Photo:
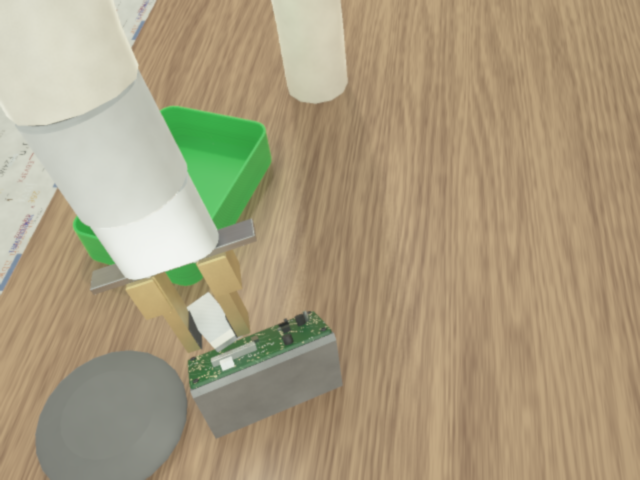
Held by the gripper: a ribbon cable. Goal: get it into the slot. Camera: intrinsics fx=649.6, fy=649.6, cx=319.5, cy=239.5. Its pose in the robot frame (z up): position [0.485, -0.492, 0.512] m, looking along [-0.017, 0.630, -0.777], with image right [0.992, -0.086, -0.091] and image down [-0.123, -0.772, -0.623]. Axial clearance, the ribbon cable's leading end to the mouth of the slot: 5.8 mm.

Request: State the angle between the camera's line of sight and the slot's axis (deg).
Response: 73
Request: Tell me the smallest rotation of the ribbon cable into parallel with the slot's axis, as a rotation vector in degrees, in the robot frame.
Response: [-5, 14, -13]
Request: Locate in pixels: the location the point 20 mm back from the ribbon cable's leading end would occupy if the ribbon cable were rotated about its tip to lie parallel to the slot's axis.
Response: [222, 320]
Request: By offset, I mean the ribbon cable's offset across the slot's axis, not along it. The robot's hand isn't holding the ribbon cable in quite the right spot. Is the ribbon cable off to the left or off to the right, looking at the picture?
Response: It's off to the right.
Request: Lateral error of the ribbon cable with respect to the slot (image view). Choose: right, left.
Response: Right
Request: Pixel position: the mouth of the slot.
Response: [232, 351]
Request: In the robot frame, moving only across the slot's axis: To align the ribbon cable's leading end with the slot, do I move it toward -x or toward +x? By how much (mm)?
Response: 0.8 mm -x
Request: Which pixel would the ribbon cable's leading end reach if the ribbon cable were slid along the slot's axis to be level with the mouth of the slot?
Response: [234, 350]
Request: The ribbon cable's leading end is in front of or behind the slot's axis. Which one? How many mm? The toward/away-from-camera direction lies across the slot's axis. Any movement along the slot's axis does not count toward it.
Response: Hard to tell from this view: probably between 0.0 mm and 11.0 mm behind. I'd look again from closer, or from another side.
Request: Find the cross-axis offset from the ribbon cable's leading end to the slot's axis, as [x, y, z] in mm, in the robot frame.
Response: [-0.8, -1.6, 1.1]
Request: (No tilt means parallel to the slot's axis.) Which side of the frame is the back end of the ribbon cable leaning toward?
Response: Left
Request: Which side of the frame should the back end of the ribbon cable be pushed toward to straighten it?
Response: Right
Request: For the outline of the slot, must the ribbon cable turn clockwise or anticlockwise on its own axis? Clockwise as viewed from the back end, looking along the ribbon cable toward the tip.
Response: anticlockwise
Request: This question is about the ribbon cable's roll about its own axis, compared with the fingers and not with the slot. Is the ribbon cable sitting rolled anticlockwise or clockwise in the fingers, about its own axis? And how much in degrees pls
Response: 8 deg clockwise
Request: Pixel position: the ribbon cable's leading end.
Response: [231, 343]
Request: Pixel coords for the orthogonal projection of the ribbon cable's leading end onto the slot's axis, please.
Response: [230, 344]
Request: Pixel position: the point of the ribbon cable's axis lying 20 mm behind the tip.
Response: [215, 324]
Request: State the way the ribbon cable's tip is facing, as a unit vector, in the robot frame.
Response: [0.50, -0.49, -0.71]
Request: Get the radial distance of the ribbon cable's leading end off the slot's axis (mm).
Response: 2.1
